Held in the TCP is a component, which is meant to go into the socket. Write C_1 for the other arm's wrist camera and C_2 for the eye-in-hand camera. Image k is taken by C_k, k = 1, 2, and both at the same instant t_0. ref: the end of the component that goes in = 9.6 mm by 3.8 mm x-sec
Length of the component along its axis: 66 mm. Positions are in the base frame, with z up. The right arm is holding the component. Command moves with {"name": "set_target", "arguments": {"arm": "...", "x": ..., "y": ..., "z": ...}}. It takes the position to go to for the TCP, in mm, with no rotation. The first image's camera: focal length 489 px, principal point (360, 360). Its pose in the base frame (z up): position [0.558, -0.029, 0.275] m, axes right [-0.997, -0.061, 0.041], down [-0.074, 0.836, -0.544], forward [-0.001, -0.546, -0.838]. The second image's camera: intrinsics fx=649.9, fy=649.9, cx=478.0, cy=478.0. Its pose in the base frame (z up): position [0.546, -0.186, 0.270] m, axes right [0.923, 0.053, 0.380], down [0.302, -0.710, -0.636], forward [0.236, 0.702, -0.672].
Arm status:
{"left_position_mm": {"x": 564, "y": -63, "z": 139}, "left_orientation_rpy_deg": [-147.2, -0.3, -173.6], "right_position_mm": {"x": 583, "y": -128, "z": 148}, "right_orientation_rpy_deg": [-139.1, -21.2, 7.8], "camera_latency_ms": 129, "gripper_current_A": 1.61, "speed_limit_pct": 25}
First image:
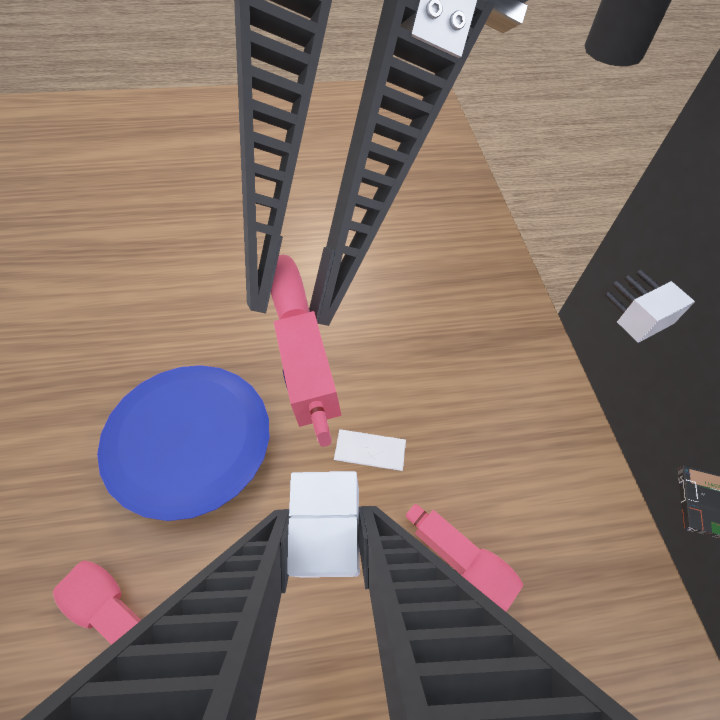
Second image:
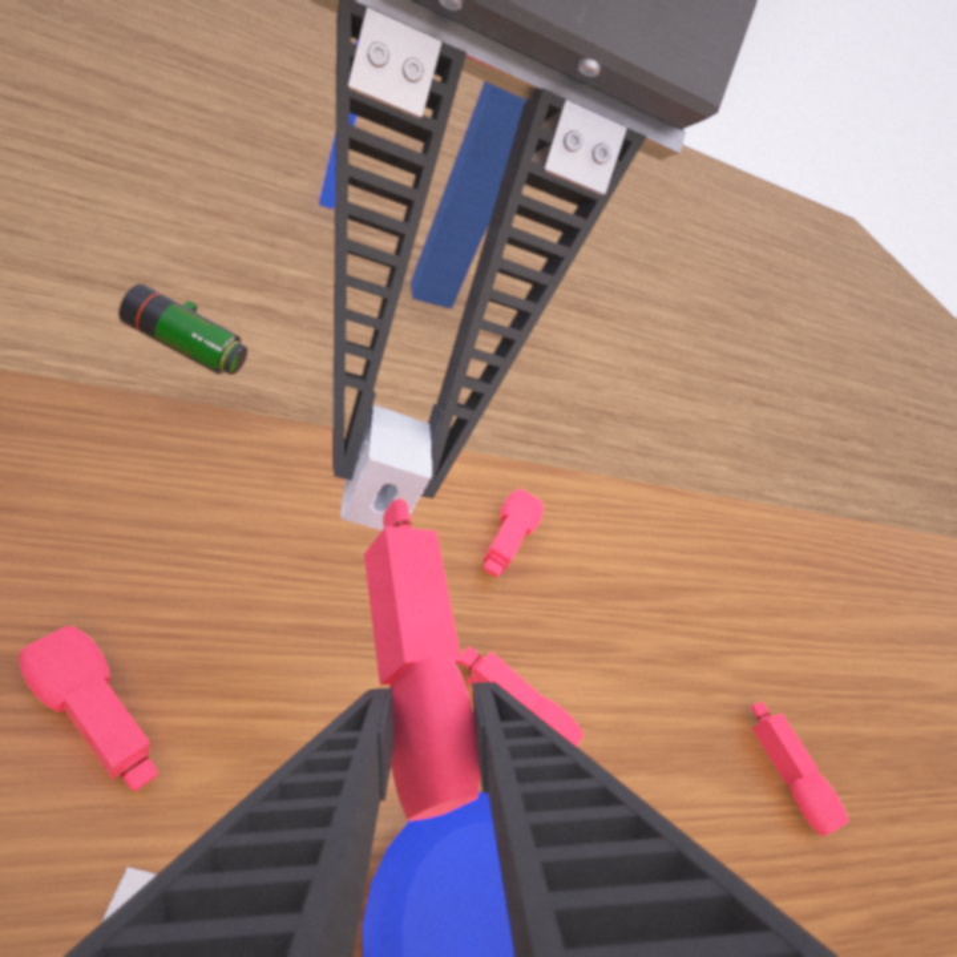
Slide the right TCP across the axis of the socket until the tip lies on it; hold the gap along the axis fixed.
{"name": "set_target", "arguments": {"arm": "right", "x": 582, "y": -129, "z": 142}}
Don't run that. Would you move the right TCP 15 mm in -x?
{"name": "set_target", "arguments": {"arm": "right", "x": 568, "y": -128, "z": 148}}
